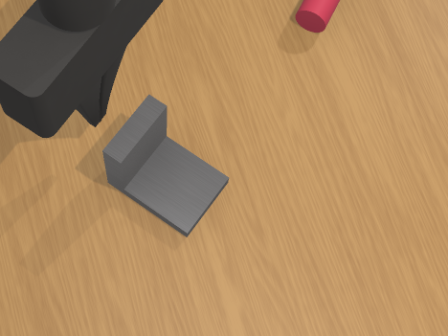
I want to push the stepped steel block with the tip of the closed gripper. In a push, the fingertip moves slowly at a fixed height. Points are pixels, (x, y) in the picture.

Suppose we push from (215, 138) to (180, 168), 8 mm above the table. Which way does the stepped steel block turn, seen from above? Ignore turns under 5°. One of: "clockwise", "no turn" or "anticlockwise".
clockwise
